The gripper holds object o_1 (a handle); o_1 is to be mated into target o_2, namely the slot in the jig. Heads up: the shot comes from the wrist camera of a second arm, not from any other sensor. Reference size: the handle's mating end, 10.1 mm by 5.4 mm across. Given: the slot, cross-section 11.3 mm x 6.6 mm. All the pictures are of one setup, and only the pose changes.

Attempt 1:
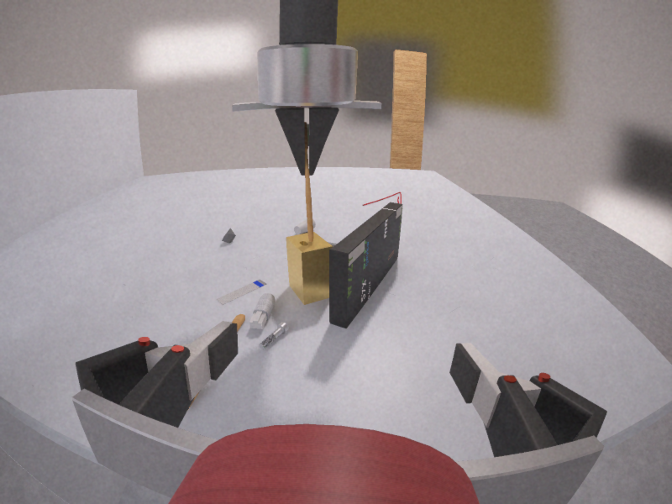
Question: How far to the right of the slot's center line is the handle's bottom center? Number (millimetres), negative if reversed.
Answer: 7
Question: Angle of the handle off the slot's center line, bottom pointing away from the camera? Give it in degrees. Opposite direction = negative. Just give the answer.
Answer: -12
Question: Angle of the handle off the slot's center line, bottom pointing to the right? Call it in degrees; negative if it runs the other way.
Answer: 2
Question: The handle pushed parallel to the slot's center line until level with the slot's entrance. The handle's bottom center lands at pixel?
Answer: (311, 242)
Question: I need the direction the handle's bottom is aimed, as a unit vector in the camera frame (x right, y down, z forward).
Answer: [0.04, 0.97, 0.23]

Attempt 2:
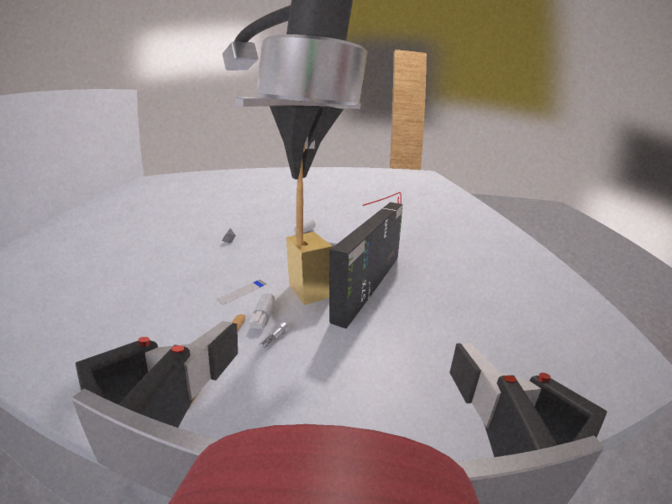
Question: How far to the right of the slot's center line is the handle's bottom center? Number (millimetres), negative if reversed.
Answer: -4
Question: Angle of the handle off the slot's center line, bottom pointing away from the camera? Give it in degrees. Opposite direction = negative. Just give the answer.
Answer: 1
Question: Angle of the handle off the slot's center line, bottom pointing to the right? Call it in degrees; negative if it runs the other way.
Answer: -2
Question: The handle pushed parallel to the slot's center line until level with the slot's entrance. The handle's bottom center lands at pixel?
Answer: (299, 244)
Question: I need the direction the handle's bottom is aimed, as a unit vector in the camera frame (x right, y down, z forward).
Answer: [-0.06, 0.90, 0.43]

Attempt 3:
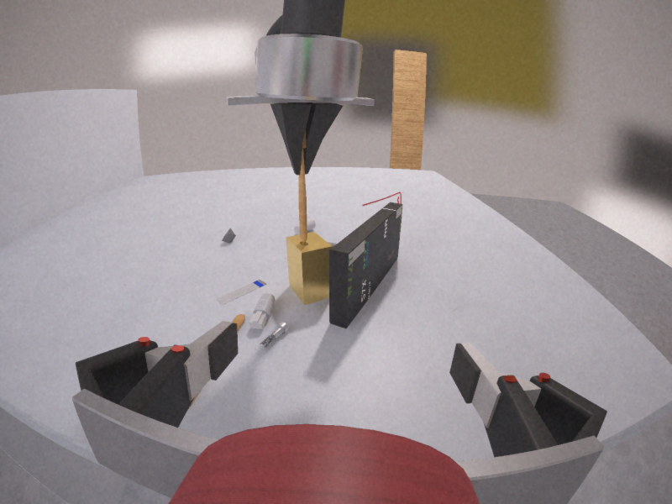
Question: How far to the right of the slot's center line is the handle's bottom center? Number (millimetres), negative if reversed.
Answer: 0
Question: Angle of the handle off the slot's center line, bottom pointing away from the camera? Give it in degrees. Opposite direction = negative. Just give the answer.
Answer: 0
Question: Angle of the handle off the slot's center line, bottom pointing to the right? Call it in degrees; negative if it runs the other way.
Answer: 0
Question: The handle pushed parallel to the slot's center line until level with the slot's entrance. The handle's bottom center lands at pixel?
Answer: (303, 243)
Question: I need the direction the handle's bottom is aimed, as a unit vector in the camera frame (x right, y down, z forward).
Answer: [-0.02, 0.91, 0.42]

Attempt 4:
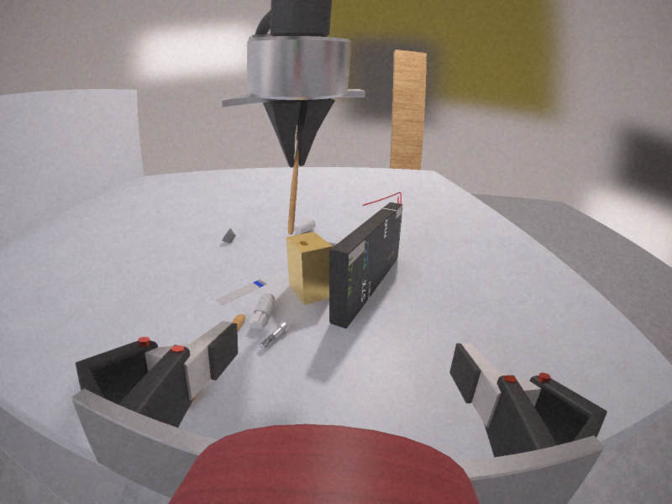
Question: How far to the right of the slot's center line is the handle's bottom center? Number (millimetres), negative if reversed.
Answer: -12
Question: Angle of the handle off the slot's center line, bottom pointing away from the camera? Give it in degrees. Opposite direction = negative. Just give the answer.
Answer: -17
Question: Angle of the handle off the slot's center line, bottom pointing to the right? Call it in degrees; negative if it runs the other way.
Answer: -7
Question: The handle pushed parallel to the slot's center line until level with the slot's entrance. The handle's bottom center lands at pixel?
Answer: (291, 246)
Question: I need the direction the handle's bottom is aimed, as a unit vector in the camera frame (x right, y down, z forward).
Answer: [-0.08, 0.99, 0.12]

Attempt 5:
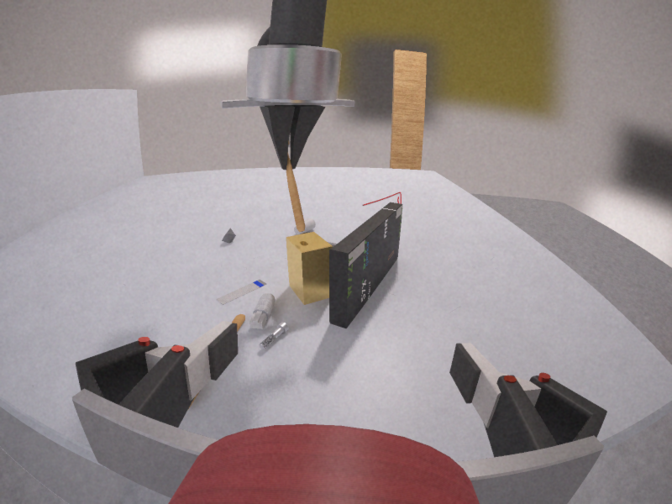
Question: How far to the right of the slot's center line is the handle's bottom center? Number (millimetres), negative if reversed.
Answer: -2
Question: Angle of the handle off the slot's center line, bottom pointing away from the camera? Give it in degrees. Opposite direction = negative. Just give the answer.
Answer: -28
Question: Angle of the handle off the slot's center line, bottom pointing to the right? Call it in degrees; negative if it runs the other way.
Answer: 10
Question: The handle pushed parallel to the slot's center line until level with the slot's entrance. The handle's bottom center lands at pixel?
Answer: (302, 242)
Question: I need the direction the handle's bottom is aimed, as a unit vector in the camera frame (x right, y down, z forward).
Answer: [0.22, 0.97, -0.04]

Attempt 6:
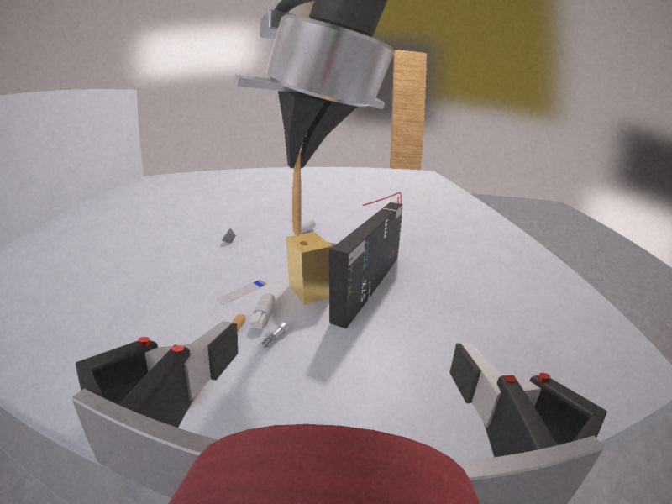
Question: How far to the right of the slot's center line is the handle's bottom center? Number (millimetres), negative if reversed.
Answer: -6
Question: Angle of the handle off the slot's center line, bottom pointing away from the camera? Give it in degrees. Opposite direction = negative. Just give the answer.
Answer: 7
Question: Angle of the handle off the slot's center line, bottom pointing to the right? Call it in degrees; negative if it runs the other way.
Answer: -2
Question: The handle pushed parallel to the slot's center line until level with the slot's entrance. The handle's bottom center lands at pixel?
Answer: (297, 246)
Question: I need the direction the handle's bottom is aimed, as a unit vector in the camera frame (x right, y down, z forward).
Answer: [-0.07, 0.85, 0.52]

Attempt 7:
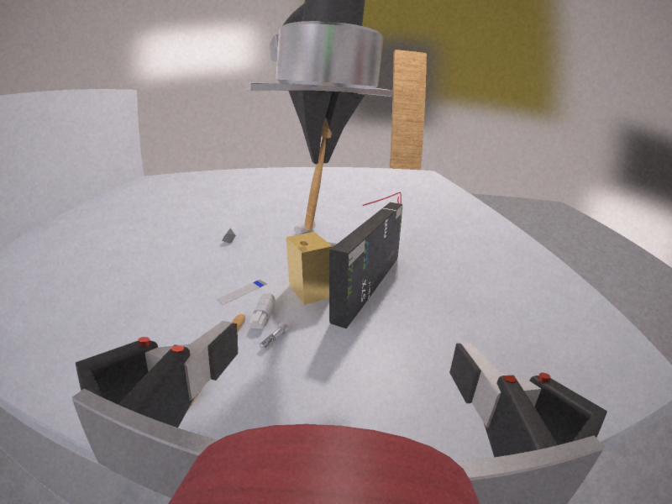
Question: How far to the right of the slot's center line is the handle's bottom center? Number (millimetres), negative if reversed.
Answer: 4
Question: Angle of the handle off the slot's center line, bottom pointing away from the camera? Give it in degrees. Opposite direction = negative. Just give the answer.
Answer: 2
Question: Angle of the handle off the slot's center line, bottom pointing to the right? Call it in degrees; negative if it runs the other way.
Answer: -10
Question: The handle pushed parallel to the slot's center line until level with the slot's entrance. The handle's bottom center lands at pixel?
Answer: (308, 242)
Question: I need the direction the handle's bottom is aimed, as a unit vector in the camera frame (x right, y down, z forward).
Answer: [-0.20, 0.89, 0.41]

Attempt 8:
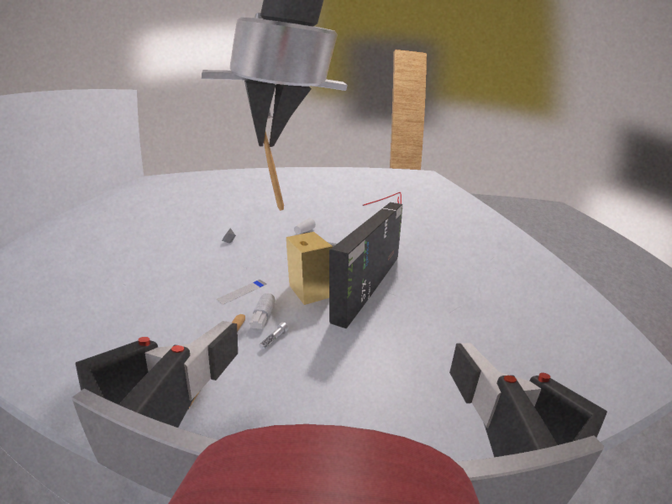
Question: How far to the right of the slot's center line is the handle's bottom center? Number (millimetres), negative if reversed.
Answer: -20
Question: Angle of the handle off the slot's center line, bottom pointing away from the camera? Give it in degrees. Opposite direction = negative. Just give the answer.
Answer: -13
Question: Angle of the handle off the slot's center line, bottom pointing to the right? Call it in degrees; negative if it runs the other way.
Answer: 11
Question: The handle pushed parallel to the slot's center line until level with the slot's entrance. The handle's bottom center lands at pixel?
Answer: (283, 239)
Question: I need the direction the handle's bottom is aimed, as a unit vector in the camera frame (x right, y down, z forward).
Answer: [0.21, 0.95, 0.23]
